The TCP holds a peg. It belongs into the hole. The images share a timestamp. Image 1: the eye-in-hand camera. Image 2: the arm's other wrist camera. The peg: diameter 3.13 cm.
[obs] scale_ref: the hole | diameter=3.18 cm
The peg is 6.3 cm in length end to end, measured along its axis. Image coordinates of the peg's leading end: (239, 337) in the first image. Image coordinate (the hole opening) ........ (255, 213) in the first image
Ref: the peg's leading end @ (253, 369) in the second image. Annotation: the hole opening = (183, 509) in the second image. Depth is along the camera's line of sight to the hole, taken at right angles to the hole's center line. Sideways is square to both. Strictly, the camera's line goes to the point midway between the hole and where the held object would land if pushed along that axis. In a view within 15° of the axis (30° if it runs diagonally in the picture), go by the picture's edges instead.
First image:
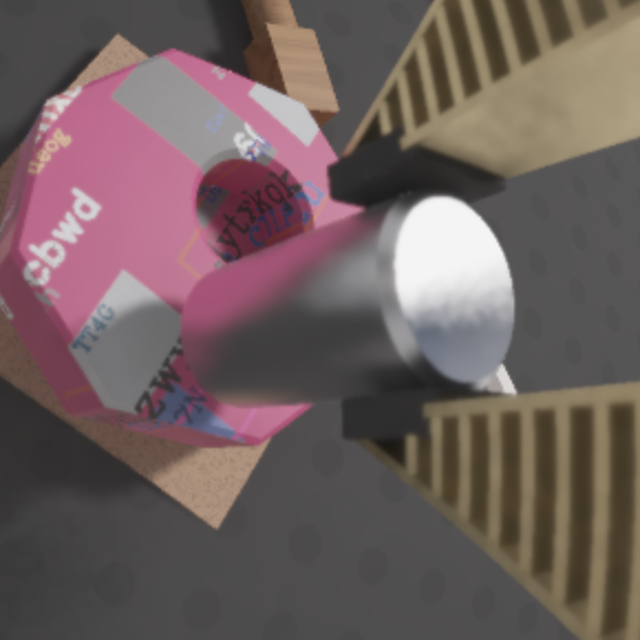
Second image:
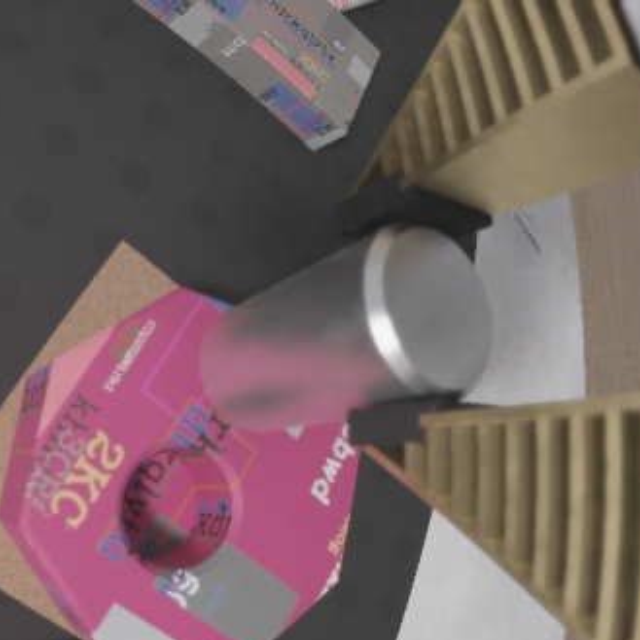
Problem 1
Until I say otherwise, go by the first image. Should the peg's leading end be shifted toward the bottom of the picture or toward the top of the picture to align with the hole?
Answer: up
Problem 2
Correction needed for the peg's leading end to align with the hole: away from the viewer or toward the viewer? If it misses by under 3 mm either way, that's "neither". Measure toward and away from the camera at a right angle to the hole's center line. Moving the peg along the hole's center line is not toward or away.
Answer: away
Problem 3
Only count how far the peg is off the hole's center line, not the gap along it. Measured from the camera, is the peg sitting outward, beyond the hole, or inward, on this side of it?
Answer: Inward
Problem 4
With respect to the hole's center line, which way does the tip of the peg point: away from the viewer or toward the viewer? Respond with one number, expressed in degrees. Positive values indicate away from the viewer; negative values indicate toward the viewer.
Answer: -1
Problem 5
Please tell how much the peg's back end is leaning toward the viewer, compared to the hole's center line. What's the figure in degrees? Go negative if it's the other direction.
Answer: -1
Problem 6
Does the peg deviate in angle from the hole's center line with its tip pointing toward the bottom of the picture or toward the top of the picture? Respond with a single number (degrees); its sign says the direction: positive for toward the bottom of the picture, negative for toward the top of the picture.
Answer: -3
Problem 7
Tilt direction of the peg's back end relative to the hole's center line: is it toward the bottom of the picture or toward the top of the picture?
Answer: down
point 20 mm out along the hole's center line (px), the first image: (299, 187)
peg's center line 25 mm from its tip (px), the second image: (311, 349)
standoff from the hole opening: 12 mm
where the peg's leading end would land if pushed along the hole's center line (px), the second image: (227, 375)
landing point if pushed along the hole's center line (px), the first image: (213, 345)
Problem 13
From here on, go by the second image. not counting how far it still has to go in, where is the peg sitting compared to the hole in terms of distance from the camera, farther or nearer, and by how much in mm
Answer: farther, 16 mm
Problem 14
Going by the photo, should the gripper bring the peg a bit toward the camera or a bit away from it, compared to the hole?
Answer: A bit toward the camera, 16 mm.
